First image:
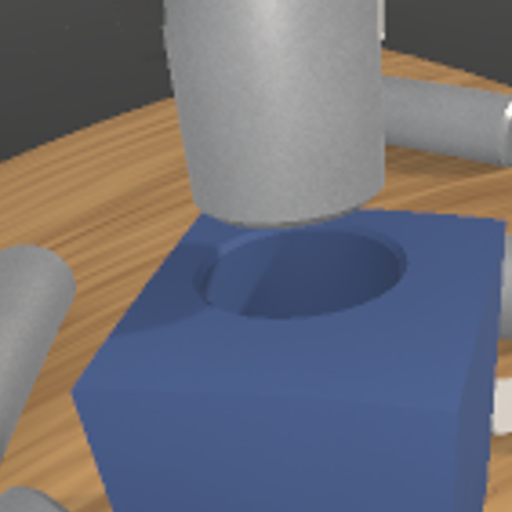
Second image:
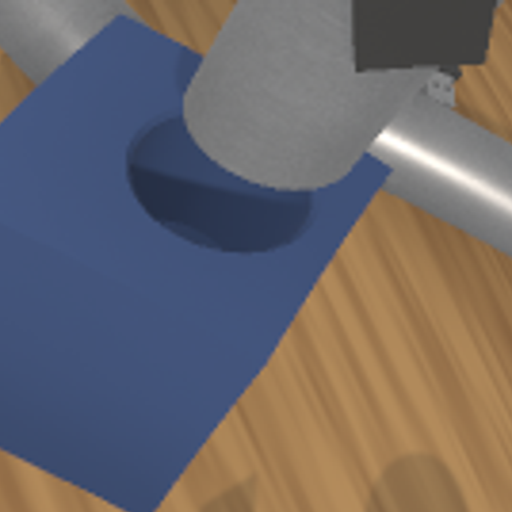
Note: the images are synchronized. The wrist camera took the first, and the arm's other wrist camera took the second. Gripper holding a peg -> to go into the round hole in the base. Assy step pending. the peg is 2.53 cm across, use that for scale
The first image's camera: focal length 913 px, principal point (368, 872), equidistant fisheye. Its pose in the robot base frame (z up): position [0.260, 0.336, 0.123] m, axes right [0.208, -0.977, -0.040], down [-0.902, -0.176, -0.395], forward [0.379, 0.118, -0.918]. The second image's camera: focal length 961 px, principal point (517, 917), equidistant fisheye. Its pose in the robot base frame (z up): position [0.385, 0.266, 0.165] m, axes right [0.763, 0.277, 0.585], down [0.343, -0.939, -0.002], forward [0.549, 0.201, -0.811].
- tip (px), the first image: (290, 195)
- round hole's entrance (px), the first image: (299, 265)
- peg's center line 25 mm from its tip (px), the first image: (271, 27)
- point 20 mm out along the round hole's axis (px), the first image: (286, 139)
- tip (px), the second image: (268, 130)
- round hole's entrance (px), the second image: (226, 174)
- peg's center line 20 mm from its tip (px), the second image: (337, 33)
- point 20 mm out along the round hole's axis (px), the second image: (286, 84)
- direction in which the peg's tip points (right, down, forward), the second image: [-0.58, 0.00, 0.81]
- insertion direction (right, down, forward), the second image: [-0.58, 0.00, 0.81]
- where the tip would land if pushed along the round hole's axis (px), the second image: (237, 176)
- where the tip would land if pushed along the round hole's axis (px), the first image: (297, 260)
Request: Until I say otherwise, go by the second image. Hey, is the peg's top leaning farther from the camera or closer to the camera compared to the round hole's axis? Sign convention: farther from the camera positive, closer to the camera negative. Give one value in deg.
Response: 0
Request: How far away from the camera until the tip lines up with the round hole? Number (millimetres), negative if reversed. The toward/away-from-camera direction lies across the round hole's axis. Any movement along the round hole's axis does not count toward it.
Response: -0.6
